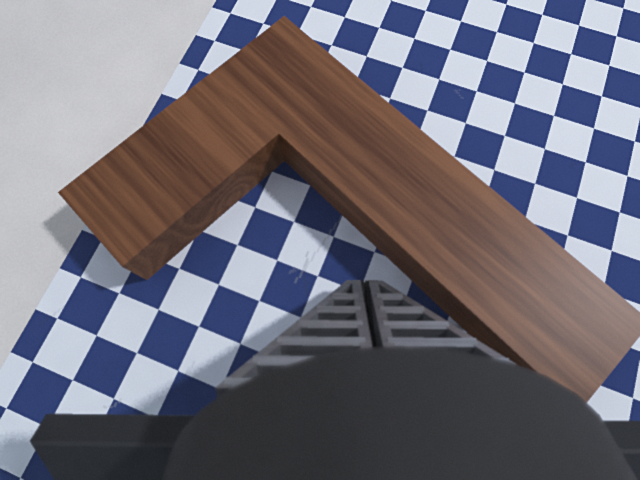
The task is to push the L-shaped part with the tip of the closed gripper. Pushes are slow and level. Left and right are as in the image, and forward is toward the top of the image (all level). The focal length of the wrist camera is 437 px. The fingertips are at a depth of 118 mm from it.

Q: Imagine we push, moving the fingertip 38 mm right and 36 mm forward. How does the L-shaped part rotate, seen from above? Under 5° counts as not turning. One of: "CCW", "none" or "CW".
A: CCW
